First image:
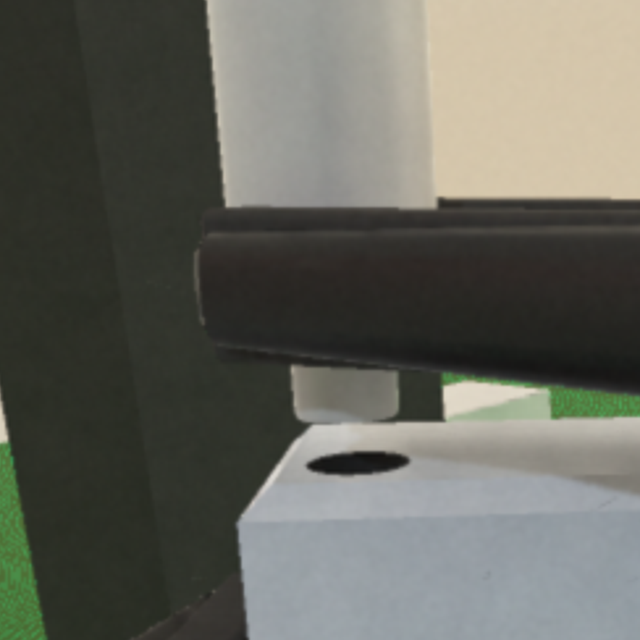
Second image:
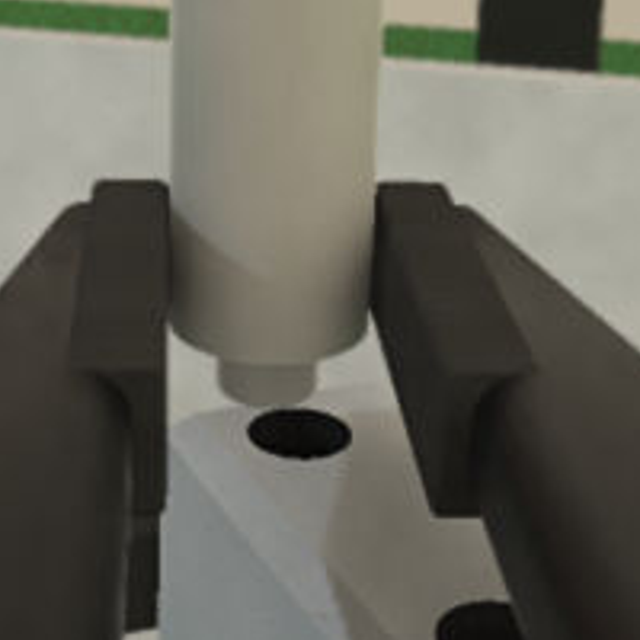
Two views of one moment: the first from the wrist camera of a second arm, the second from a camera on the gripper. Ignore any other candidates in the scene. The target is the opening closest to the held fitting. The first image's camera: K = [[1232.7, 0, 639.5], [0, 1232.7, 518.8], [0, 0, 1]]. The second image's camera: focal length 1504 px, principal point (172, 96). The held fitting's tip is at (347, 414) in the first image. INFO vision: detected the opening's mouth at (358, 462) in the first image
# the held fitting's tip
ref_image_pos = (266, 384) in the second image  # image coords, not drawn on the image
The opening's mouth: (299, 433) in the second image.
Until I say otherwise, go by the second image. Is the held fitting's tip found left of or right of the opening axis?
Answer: left
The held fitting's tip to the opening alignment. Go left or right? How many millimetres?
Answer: right, 2.8 mm
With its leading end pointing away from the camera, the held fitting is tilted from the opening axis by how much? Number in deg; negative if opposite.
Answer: 0
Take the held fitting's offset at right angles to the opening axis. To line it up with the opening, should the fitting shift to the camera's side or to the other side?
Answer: the other side
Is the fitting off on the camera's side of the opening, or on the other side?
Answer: the camera's side
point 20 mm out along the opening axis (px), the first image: (342, 223)
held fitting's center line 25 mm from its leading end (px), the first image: (325, 92)
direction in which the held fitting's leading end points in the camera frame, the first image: [0.00, 0.96, 0.28]
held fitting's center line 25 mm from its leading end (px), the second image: (274, 89)
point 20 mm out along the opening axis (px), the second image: (307, 206)
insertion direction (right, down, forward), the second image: [-0.01, 0.96, 0.28]
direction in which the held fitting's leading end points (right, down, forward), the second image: [-0.01, 0.96, 0.28]
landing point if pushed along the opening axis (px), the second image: (264, 438)
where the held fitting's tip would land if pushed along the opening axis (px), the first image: (351, 471)
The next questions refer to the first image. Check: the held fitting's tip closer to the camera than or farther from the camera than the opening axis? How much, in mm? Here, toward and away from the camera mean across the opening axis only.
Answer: closer, 3.0 mm
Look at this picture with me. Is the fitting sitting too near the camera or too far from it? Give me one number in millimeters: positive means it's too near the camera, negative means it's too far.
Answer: +3.0 mm
